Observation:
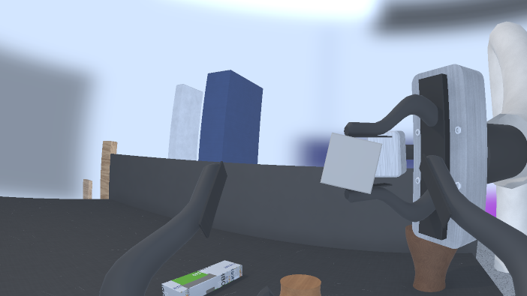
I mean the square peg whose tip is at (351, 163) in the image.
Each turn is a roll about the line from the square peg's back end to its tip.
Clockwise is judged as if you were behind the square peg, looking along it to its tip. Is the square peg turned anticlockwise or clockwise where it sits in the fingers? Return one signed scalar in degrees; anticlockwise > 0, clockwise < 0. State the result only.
13.3

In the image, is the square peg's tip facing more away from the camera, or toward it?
Toward

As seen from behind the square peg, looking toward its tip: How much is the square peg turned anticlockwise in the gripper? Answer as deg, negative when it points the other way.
13.3

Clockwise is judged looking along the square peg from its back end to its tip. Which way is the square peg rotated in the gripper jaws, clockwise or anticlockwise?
Anticlockwise

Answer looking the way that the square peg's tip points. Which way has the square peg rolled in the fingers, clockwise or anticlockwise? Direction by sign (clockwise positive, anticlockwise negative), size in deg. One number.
-13.3
